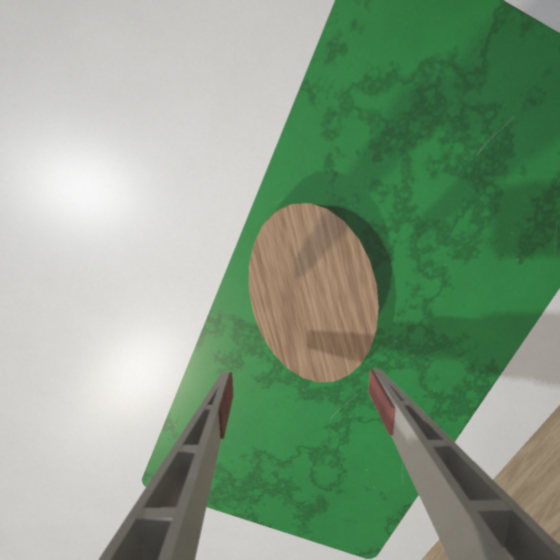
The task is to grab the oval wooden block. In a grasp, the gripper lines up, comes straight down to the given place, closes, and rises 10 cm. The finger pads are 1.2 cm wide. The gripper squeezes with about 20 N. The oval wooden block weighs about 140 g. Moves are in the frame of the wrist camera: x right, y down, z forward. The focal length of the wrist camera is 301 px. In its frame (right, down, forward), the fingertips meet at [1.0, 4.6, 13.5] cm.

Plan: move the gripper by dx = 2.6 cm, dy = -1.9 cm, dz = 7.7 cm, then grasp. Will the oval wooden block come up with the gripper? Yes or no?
No

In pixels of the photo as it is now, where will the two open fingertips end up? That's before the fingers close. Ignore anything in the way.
[287, 319] and [373, 318]

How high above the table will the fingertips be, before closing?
1.4 cm
